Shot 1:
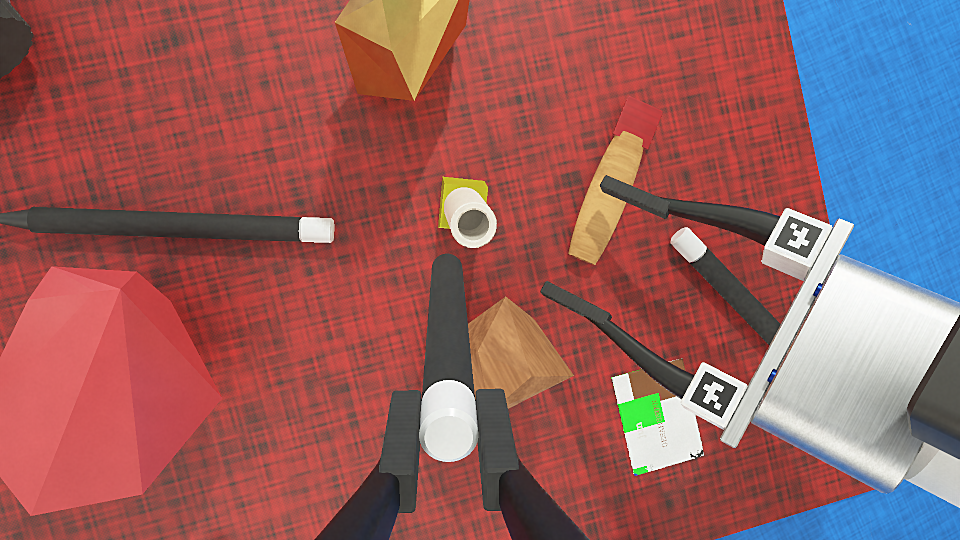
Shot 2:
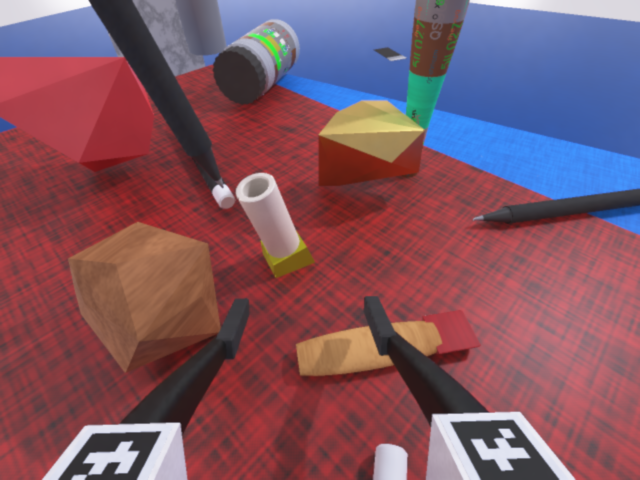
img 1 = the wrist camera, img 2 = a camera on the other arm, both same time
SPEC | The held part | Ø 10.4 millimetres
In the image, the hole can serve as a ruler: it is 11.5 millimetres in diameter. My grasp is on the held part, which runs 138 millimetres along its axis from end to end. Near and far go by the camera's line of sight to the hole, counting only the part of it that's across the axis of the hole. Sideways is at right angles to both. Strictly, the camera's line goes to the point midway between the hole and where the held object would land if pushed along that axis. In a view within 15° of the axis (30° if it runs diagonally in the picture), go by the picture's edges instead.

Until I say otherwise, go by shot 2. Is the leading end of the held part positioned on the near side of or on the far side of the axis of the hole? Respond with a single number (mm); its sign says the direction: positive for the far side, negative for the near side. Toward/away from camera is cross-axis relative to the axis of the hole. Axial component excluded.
+8.5

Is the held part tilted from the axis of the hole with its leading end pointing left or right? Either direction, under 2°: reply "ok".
ok

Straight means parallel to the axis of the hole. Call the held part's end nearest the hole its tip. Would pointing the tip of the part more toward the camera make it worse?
Yes

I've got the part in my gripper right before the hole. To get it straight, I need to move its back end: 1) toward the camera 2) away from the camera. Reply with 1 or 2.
1

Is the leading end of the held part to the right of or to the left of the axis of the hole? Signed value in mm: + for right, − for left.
-11.9

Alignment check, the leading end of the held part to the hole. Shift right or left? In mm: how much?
11.9 mm right

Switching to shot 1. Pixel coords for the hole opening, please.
(473, 225)

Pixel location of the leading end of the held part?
(446, 254)

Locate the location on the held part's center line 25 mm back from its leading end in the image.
(447, 272)

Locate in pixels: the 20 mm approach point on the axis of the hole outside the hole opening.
(479, 236)

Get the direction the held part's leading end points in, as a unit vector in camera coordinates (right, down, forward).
[-0.04, -0.26, 0.97]

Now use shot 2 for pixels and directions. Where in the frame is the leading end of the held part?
(223, 187)

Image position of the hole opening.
(254, 186)

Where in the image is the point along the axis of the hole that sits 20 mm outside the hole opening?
(235, 147)

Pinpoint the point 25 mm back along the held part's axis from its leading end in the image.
(192, 137)

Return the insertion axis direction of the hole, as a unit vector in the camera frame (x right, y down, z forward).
[0.20, 0.60, 0.77]

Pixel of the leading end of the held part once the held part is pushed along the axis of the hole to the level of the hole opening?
(223, 188)

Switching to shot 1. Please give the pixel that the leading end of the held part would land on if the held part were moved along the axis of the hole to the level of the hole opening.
(446, 254)
